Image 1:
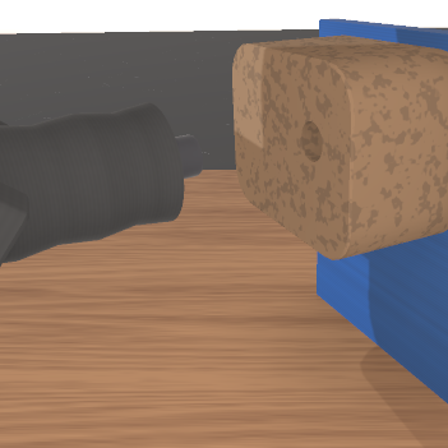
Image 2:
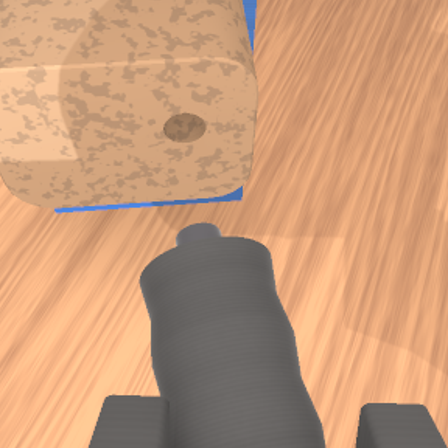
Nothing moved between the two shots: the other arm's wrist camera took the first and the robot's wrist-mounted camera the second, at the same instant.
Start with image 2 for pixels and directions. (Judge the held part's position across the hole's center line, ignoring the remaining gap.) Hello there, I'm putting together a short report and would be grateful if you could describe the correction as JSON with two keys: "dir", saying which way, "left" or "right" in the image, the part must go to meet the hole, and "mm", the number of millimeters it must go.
{"dir": "left", "mm": 0.7}
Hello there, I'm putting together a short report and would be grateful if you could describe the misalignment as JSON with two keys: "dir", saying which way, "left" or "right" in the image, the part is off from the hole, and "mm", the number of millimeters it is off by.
{"dir": "right", "mm": 0.7}
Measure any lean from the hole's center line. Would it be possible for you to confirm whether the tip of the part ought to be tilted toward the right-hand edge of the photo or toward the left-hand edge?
It ought to be tilted toward the right-hand edge.
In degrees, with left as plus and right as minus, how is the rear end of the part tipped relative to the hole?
-7°
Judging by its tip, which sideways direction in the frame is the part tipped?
Left
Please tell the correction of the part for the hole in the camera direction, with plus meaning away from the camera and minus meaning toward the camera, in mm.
+1.2 mm
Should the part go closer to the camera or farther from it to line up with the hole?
Farther
